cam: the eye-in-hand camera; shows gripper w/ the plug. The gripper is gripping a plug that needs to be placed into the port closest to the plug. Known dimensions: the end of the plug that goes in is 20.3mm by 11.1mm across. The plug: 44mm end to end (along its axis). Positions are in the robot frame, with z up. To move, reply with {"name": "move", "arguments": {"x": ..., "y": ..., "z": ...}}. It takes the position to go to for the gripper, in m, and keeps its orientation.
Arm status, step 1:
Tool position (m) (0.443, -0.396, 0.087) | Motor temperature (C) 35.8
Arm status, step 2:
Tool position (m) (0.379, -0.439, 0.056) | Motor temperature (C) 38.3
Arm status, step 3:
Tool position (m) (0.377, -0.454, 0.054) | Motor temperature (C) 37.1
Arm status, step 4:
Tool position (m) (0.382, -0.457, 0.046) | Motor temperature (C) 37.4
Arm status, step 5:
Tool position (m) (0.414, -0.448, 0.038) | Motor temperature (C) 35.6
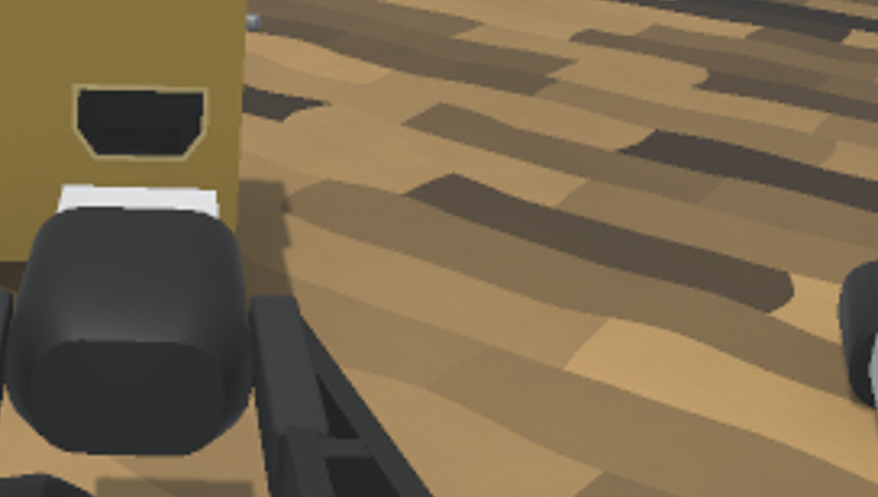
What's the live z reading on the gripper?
0.038

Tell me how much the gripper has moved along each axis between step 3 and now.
(0.037, 0.006, -0.016)

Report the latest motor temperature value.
35.6 C

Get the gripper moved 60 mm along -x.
{"name": "move", "arguments": {"x": 0.354, "y": -0.448, "z": 0.038}}
